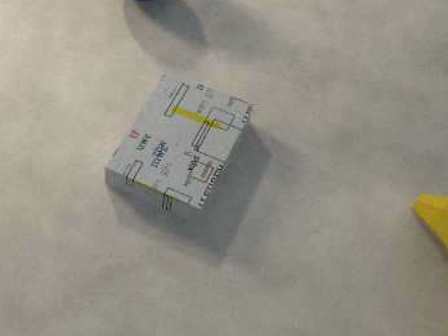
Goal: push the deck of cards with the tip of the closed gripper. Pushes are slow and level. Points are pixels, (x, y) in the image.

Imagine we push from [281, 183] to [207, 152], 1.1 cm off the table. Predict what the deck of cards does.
It slides along with almost no turn.

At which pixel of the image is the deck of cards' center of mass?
[180, 143]

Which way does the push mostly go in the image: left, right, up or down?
left
